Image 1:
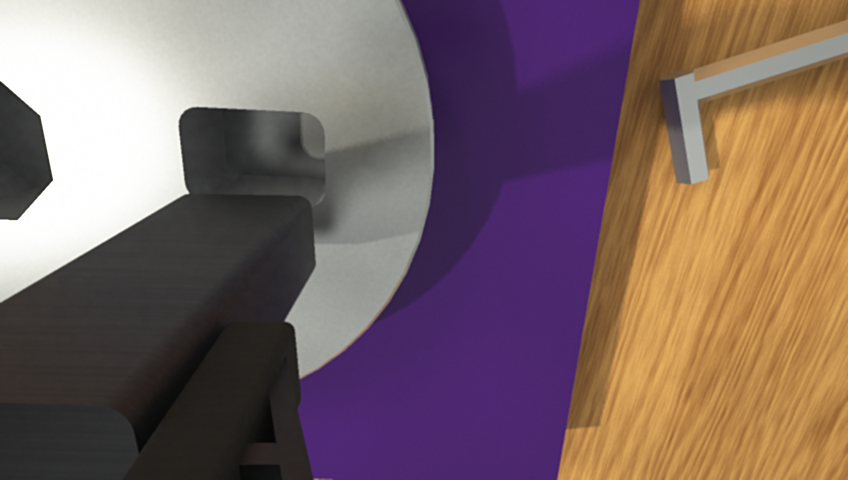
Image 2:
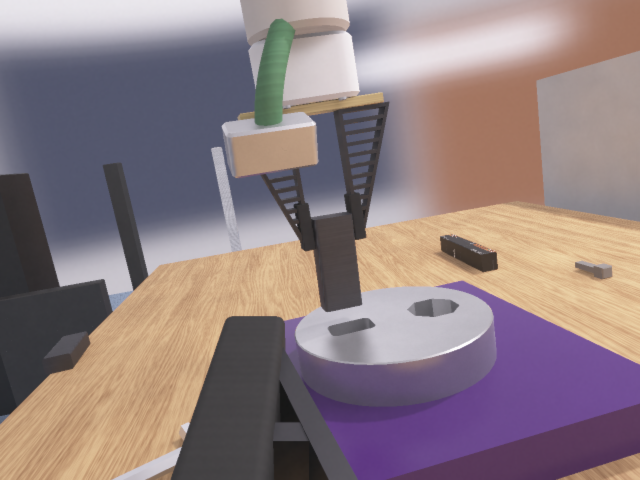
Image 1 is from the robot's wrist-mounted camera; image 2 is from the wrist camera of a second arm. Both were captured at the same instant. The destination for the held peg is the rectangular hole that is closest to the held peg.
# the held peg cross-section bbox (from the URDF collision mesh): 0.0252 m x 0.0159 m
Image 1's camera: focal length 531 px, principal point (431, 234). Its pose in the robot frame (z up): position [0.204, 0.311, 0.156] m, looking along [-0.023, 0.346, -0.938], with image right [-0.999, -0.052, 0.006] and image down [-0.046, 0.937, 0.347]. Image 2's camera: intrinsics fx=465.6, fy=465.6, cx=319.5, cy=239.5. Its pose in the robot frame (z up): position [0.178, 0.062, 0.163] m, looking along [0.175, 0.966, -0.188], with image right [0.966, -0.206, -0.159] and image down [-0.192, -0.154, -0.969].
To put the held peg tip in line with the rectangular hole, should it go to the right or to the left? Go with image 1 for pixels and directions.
Left

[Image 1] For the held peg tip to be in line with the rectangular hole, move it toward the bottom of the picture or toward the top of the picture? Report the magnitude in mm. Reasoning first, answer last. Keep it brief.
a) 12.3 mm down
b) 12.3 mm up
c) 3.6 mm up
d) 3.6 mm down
Leading end at (247, 235), rectangular hole at (253, 158)
Gap along the axis ≈ 11.0 mm
Pushed straight in, it lands at (264, 216)
Its miss has a component of 58.5 px toward the bottom of the picture
Scale that way ≈ 4.76 px/mm
Offset = 58.5 / 4.76 = 12.3 mm
Answer: b

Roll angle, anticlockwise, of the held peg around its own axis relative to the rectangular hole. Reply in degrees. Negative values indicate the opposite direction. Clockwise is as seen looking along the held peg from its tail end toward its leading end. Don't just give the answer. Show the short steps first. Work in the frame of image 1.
Across its leading end, its midline runs from (243, 194) to (252, 273)
Matched to the rectangular hole, that would run from (245, 194) to (250, 273)
So it's rolled about 2° anticlockwise
Answer: 2
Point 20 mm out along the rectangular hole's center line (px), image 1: (216, 184)
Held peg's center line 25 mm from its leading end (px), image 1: (187, 294)
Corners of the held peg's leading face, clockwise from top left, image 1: (175, 193), (311, 195), (316, 274), (188, 272)
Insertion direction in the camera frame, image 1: [-0.01, -0.35, 0.94]
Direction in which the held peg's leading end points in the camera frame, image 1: [0.03, -0.34, 0.94]
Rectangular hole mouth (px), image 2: (351, 326)
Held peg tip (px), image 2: (341, 305)
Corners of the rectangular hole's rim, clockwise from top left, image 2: (326, 326), (367, 316), (377, 326), (332, 337)
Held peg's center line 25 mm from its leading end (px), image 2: (336, 268)
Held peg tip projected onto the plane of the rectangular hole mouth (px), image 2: (343, 320)
